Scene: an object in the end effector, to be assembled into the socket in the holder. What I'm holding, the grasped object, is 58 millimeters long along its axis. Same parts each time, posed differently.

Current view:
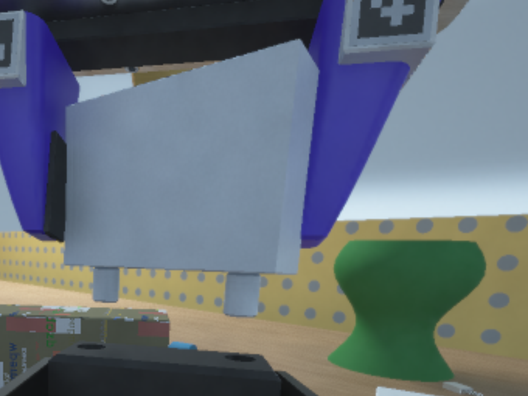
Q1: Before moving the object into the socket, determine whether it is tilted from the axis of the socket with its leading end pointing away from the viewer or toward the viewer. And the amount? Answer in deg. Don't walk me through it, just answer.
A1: 0.0°
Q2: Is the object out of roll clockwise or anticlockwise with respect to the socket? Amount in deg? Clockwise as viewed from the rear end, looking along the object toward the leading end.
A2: clockwise, 26.9°
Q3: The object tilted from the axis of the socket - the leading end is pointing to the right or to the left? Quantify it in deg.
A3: 0.0°
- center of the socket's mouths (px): [163, 352]
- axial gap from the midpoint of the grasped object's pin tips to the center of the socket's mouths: 13.7 mm

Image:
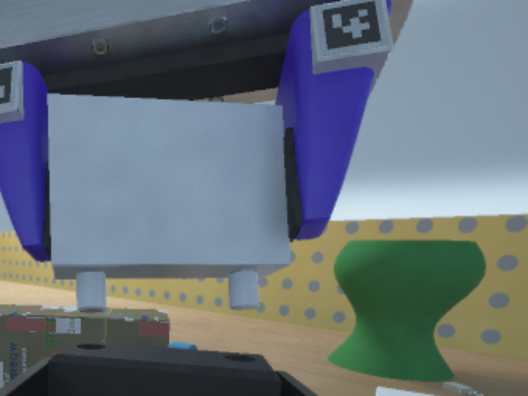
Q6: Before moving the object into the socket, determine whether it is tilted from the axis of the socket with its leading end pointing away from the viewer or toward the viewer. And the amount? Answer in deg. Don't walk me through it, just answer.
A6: toward, 13.0°
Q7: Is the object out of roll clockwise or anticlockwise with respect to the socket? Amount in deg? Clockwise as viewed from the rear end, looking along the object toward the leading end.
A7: anticlockwise, 18.0°
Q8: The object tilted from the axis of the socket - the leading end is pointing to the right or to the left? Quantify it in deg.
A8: right, 5.7°
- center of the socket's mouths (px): [163, 352]
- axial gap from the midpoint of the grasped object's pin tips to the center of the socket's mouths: 13.2 mm

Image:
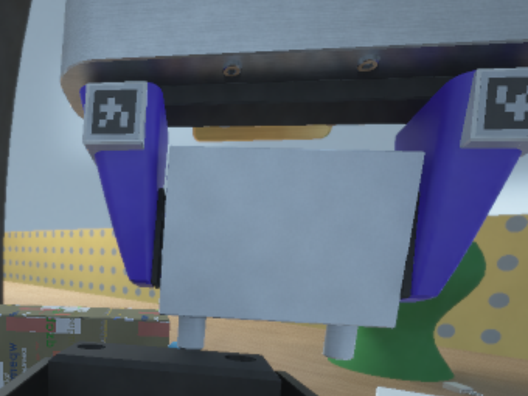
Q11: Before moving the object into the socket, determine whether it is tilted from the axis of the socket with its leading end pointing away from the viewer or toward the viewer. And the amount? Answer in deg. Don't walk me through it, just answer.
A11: 0.0°
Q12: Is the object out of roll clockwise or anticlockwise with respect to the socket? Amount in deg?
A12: anticlockwise, 6.0°
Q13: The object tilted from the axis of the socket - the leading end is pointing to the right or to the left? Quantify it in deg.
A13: left, 0.4°
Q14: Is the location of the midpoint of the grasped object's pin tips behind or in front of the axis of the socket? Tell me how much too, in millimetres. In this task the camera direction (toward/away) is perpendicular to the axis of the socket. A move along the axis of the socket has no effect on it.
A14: behind, 11.2 mm
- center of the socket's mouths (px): [163, 352]
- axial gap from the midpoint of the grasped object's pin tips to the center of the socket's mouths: 0.3 mm

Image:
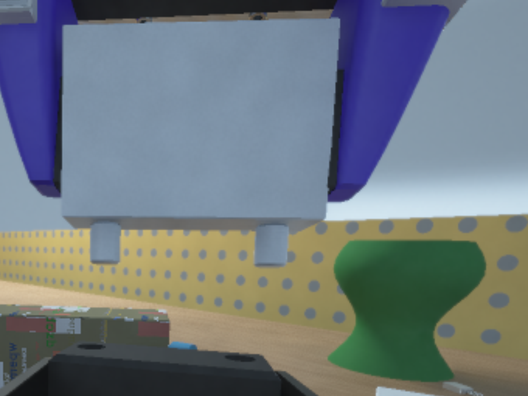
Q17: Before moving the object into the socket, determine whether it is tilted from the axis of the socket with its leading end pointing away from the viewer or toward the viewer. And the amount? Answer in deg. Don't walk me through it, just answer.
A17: toward, 4.8°
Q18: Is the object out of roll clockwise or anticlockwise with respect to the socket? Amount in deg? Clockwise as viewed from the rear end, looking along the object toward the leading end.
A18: anticlockwise, 6.6°
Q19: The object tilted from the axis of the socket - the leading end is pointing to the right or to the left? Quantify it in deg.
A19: right, 1.5°
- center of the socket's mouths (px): [163, 352]
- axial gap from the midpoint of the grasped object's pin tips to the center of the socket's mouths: 26.0 mm

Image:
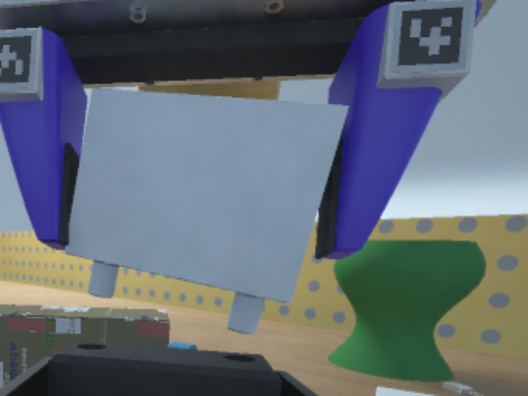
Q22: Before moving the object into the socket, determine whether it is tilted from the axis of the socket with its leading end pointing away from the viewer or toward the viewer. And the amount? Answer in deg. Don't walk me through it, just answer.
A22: away, 1.4°
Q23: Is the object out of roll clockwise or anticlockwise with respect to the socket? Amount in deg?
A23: clockwise, 10.5°
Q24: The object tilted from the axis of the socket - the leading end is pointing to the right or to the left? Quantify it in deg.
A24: left, 9.3°
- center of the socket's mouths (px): [163, 352]
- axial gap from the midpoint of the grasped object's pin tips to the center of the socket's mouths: 11.7 mm

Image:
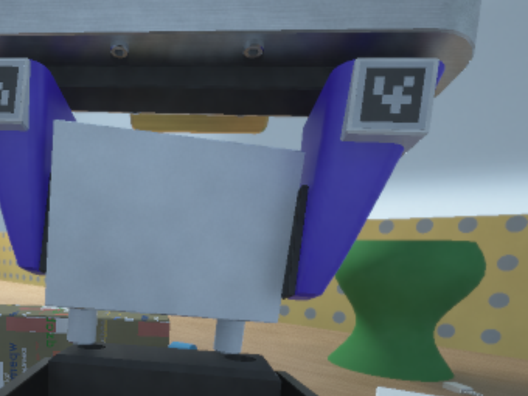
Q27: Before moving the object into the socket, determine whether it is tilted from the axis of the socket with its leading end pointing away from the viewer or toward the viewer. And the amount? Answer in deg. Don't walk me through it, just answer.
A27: away, 0.3°
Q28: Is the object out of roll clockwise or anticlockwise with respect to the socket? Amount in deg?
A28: anticlockwise, 16.9°
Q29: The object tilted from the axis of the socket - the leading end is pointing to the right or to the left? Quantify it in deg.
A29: left, 2.7°
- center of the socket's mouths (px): [163, 352]
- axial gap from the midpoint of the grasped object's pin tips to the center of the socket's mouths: 1.3 mm

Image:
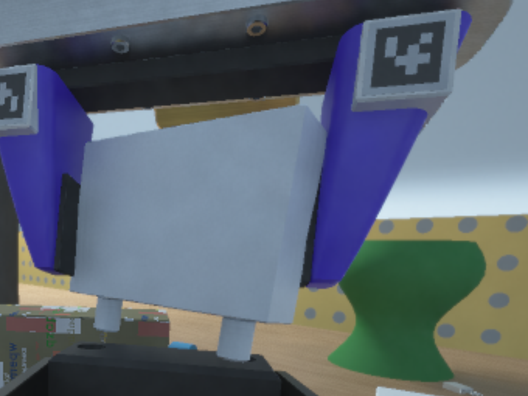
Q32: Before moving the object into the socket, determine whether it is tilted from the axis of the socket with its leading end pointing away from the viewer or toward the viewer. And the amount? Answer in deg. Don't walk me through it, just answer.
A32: toward, 2.7°
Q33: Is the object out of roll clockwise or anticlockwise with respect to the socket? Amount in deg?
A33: clockwise, 29.8°
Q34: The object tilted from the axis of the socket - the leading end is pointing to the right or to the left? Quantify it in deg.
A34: left, 4.7°
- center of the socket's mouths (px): [163, 352]
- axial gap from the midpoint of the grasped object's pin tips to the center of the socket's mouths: 3.3 mm

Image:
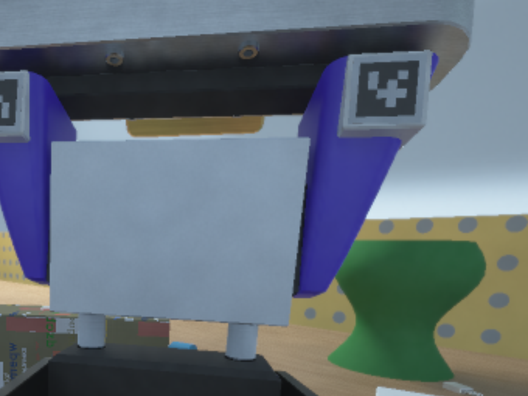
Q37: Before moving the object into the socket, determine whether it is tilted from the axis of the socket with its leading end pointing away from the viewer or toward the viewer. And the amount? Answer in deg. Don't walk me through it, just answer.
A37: 0.0°
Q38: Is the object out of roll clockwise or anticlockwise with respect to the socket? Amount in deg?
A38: 0.0°
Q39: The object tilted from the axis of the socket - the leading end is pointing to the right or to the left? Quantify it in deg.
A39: 0.0°
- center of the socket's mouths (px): [163, 352]
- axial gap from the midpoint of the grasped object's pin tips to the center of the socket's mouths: 0.2 mm
